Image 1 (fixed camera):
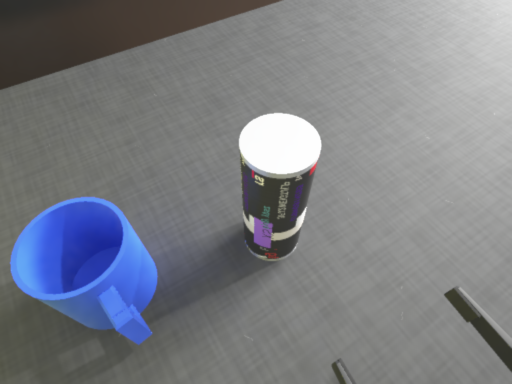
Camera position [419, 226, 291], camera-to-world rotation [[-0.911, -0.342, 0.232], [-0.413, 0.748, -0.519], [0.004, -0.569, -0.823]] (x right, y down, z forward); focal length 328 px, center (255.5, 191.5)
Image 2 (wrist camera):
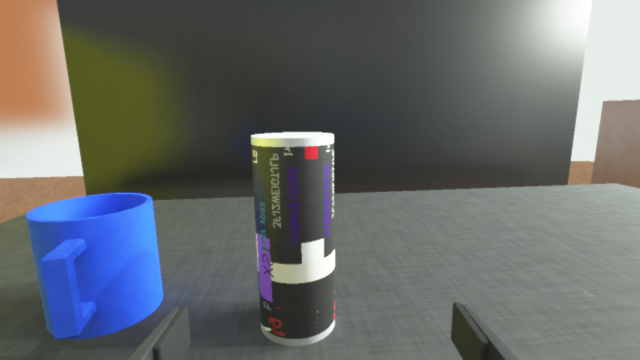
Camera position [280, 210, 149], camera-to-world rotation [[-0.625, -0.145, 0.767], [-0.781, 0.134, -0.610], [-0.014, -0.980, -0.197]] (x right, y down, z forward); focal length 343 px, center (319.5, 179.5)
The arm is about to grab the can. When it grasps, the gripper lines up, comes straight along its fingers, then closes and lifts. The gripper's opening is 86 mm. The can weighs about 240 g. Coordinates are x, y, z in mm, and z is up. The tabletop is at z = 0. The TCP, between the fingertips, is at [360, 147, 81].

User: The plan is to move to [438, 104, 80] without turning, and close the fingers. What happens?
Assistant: The fingers miss it, and close on air.

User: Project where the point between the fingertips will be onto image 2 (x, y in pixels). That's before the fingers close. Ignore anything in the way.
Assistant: [293, 232]

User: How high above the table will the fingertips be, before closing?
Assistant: 80 mm
